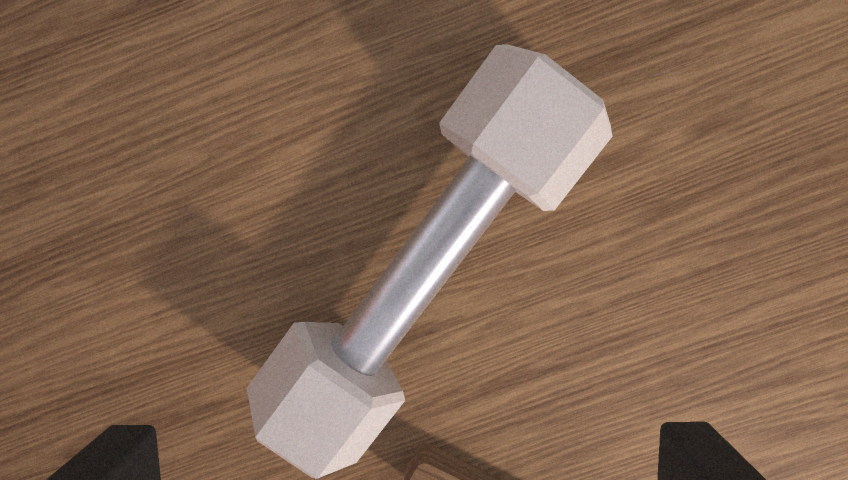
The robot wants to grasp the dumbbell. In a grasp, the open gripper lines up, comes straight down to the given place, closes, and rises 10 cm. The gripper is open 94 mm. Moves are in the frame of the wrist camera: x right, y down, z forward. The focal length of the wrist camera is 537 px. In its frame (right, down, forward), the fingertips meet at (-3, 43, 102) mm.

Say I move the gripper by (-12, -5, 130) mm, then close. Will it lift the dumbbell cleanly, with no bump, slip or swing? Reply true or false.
false

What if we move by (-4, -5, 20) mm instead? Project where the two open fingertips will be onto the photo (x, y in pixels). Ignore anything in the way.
(185, 410) and (599, 407)

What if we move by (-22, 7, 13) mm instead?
(89, 477) and (528, 475)
